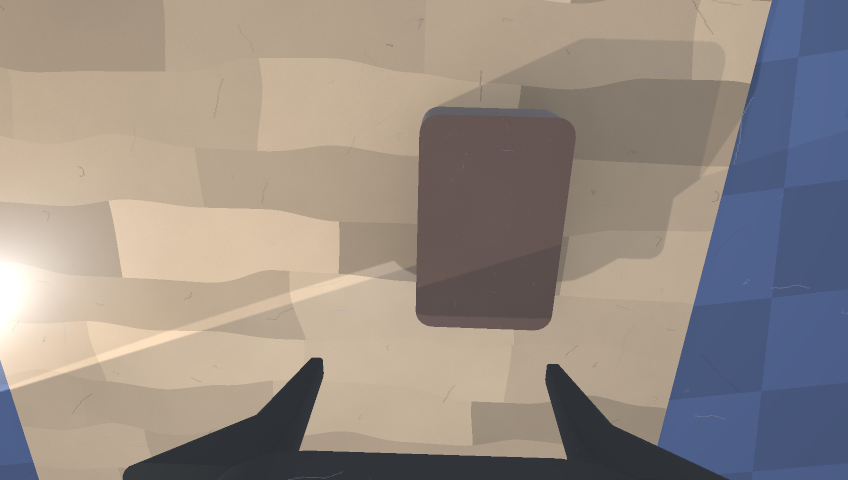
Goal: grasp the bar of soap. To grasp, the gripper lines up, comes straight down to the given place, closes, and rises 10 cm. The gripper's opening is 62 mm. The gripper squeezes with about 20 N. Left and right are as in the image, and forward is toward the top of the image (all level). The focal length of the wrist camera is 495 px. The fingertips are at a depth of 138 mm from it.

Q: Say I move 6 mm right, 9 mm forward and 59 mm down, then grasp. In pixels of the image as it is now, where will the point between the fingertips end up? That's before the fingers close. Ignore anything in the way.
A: (450, 256)

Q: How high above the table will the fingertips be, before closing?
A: 10 mm

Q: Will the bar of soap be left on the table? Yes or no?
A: Yes

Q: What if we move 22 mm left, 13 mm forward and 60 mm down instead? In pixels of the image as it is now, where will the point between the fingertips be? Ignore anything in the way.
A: (377, 245)

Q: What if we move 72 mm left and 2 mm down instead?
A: (182, 359)
